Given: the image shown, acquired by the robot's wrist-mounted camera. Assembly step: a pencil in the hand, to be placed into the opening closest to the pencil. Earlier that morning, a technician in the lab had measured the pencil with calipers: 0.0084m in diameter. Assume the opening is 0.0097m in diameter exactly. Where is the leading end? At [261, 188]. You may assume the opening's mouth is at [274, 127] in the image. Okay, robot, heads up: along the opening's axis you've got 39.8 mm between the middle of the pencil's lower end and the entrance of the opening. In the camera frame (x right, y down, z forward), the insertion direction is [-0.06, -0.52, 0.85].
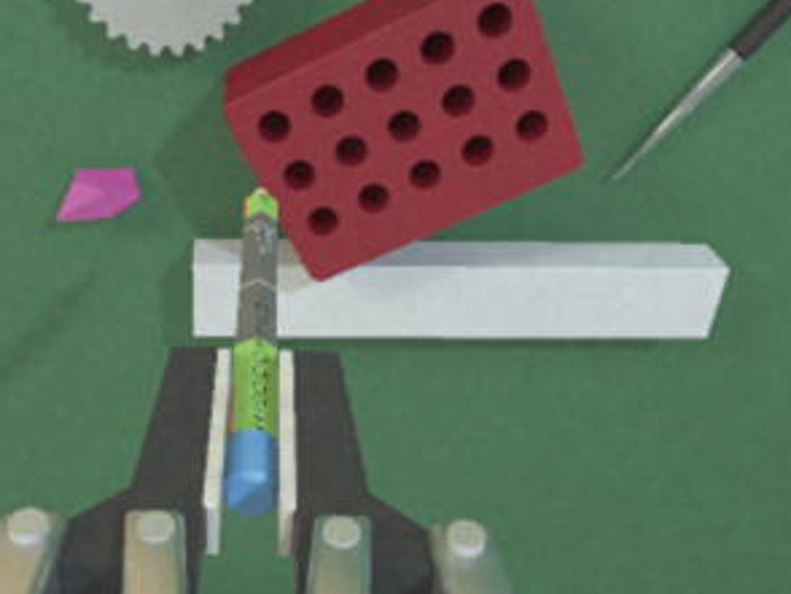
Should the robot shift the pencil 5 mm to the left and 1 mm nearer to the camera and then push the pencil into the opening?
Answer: No. That move goes the wrong way. Tilt the pencil's tail end 2° to the right, pivoting on its leading end. Move the pencil 5 mm to the right and 1 mm nearer to the camera. Then slide it straight in.

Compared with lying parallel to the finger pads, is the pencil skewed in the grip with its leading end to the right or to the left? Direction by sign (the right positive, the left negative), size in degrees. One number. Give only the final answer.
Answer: 0
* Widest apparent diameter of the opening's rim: 34 px
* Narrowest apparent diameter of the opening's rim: 33 px
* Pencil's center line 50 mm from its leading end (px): [257, 288]
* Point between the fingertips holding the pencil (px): [254, 372]
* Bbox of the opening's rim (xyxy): [257, 110, 291, 143]
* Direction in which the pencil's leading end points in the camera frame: [-0.02, -0.51, 0.86]
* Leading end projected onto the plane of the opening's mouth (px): [257, 131]
